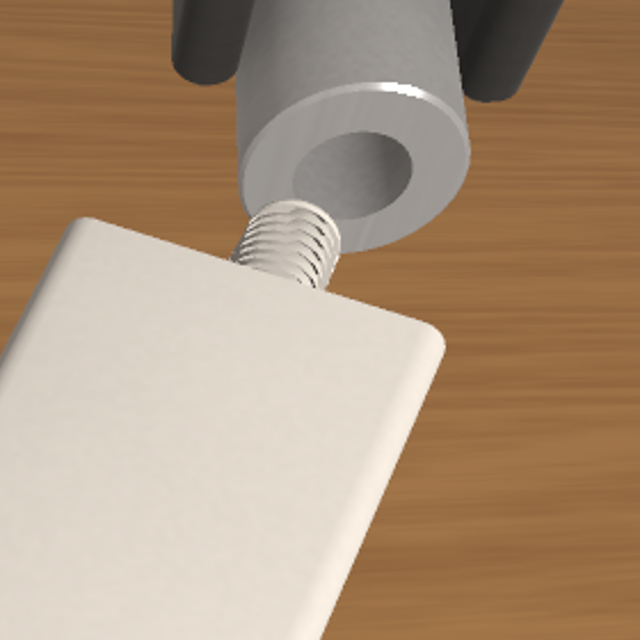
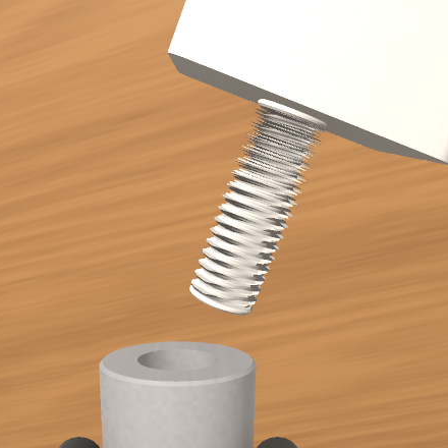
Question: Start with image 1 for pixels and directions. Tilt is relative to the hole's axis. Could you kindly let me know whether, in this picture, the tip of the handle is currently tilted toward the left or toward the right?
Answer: The tip is tilted toward the right.
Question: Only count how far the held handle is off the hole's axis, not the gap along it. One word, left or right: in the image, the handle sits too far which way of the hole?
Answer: left
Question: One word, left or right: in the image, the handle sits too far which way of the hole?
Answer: left
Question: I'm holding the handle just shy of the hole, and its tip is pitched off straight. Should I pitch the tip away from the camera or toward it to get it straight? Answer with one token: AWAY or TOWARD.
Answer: TOWARD
